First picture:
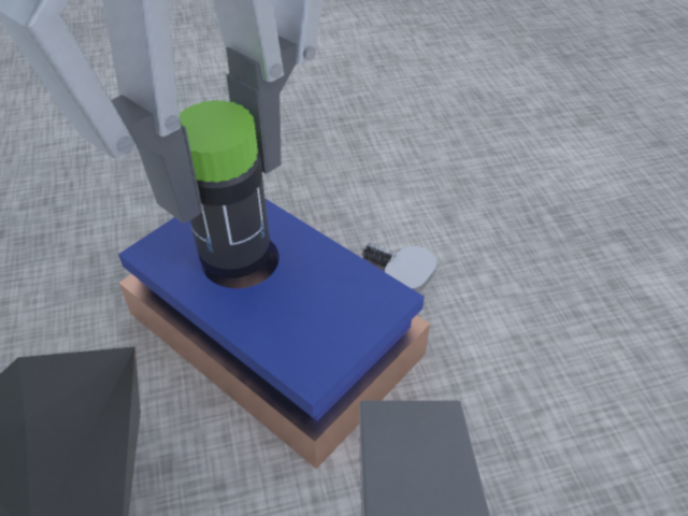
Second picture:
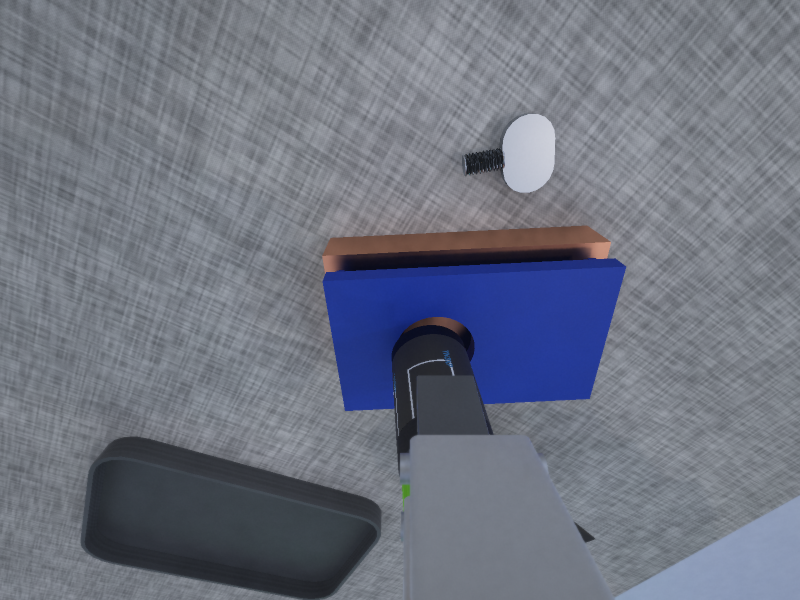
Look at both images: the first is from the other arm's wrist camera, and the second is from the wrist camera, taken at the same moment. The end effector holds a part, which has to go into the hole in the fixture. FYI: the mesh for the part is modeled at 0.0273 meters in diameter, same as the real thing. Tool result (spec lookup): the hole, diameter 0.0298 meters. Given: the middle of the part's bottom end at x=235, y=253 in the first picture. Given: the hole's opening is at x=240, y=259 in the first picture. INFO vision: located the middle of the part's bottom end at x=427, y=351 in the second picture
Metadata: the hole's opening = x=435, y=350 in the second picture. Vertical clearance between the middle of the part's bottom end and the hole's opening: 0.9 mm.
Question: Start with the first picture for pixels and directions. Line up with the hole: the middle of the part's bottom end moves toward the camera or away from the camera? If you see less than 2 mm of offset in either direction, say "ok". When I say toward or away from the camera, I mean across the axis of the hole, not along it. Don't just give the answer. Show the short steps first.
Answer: The first picture: leading end at x=235, y=253, hole at x=240, y=259
The second picture: leading end at x=427, y=351, hole at x=435, y=350
Let g be the gap along the axis, d the offset away from the first picture's camera, and s the offset to the right in the first picture
s ≈ -1.6 mm
In the first picture it looks 2.4 mm out along the axis: 0.7 g + 0.72 d = 2.4
In the second picture it looks 0.1 mm out along the axis: 0.6 g - 0.54 d - 0.58 s = 0.1
Solving: g = 0.9 mm, d = 2.5 mm
Answer: Toward
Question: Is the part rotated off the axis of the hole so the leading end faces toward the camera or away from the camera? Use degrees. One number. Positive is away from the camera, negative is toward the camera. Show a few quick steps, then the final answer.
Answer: Leading end at x=235, y=253
50 mm back along its center line: x=217, y=154
If it were straight, that would be at x=217, y=148
The difference has a component of 5.8 px toward the camera
At about 1.85 px/mm, that's 5.8 / 1.85 = 3.1 mm
Its rear end leans asin(3.1 / 50) = 4° that way, so its leading end points away from the camera
Answer: 4
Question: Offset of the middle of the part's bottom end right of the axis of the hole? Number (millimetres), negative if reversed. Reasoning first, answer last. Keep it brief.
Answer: Leading end at x=235, y=253, hole at x=240, y=259
Gap along the axis ≈ 0.9 mm
Pushed straight in, it lands at x=235, y=255
Its miss has a component of 4.1 px left
Scale that way ≈ 2.63 px/mm
Offset = 4.1 / 2.63 = 1.6 mm
Answer: -1.6
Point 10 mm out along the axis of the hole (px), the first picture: x=237, y=240
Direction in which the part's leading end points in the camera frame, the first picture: [-0.01, 0.64, 0.77]
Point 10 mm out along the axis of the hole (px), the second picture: x=437, y=367
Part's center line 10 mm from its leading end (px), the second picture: x=431, y=369
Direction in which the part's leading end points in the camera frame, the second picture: [-0.08, -0.53, 0.84]
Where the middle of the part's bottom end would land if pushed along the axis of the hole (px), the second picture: x=427, y=350
